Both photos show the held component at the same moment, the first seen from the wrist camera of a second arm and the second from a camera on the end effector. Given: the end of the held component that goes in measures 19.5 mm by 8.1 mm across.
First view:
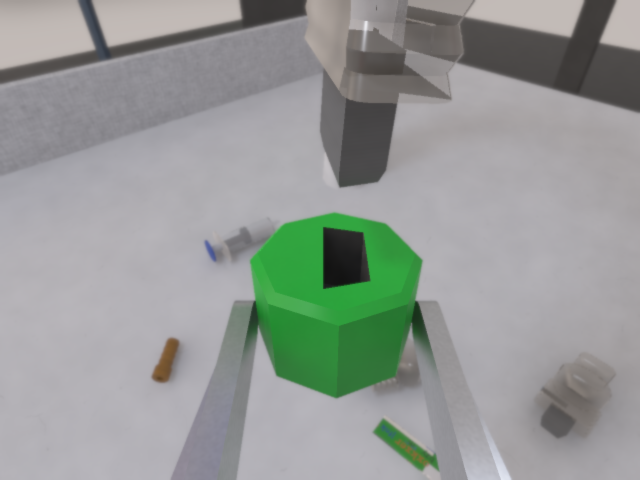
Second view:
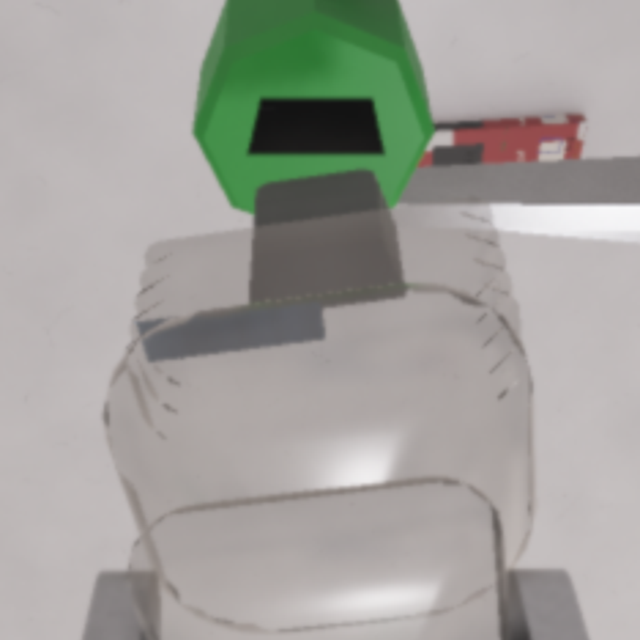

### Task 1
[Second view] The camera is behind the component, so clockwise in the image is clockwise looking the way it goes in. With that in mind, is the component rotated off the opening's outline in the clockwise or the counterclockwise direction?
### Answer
It's rotated off in the counterclockwise direction.
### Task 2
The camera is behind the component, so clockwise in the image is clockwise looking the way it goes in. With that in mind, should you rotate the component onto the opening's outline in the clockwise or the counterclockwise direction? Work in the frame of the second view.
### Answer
Rotate it in the clockwise direction.
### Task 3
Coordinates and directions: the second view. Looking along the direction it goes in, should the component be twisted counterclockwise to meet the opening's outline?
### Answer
No.
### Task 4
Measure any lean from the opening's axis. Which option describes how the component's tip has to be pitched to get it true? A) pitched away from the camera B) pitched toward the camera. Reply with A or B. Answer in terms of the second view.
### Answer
B
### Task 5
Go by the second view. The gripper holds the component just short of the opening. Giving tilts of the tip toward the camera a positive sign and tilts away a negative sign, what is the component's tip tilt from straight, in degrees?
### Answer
-4°
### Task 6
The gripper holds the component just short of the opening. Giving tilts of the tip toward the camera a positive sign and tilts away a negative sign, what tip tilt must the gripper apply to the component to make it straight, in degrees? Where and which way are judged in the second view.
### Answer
+4°
